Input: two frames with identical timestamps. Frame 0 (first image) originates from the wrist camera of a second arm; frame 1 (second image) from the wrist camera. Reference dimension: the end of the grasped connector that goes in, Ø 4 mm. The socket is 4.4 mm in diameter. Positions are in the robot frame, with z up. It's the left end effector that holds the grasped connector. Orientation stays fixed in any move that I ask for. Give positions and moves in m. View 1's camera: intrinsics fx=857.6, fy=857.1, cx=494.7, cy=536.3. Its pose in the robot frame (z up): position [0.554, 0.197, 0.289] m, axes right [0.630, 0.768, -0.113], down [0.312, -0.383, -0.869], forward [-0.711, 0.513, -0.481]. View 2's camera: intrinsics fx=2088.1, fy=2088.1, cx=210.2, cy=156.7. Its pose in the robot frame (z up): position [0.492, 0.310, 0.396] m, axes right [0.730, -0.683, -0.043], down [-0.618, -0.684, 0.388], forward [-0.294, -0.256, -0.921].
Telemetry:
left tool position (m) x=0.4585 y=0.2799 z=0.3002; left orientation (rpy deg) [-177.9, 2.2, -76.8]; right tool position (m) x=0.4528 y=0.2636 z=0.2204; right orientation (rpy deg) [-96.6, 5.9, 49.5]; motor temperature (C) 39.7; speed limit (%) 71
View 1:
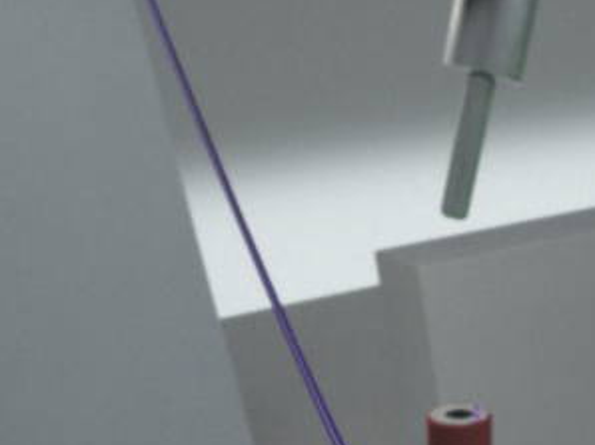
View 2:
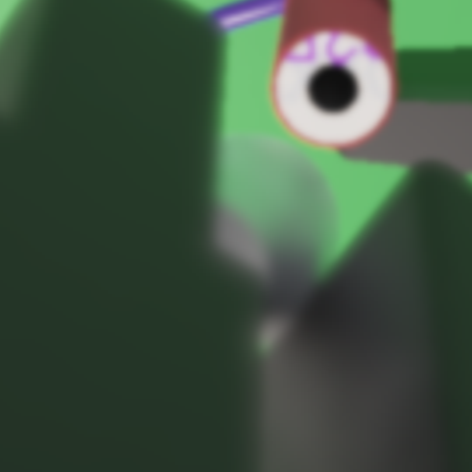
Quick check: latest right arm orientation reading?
[-96.6, 5.9, 49.5]
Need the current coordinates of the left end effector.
x=0.4585 y=0.2799 z=0.3002
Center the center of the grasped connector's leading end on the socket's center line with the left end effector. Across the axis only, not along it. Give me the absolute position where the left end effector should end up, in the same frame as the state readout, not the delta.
x=0.4610 y=0.2781 z=0.3003
